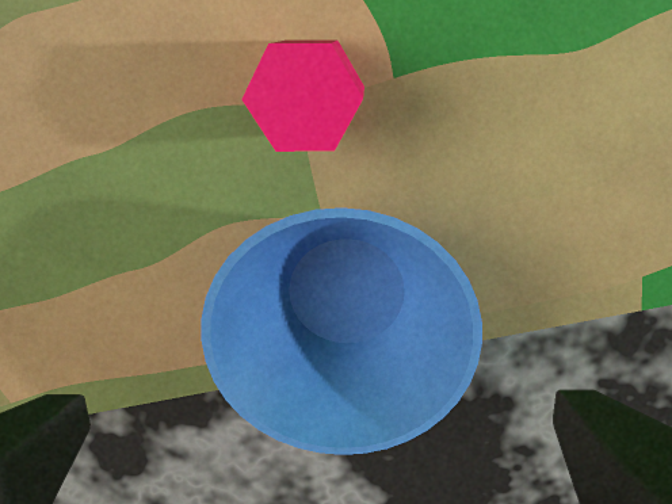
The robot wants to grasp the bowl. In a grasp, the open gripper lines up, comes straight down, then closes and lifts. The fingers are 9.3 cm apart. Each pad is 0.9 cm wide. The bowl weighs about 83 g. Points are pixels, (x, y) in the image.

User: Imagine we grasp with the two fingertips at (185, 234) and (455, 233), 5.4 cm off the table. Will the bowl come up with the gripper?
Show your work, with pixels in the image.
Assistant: Way in: clear.
Between the pads: nothing. They close 0.6 cm short of it.
Answer: No
